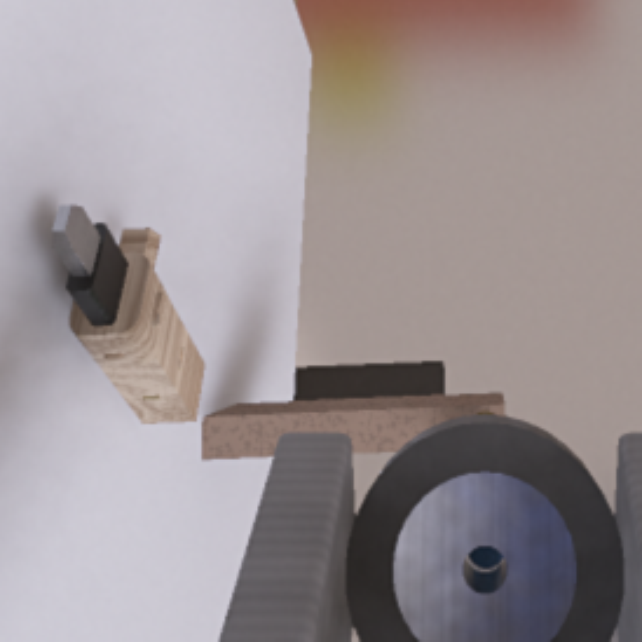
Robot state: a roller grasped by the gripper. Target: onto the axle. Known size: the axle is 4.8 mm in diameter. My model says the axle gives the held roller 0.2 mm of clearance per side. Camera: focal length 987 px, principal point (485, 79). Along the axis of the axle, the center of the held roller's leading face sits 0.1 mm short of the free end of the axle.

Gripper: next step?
It's lined up and straight, so push it straight on.
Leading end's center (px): (485, 549)
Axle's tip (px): (486, 548)
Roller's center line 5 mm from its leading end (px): (485, 559)
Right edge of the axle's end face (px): (505, 548)
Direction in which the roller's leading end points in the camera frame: [0.00, 0.22, 0.97]
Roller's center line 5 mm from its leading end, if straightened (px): (485, 559)
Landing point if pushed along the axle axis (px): (485, 548)
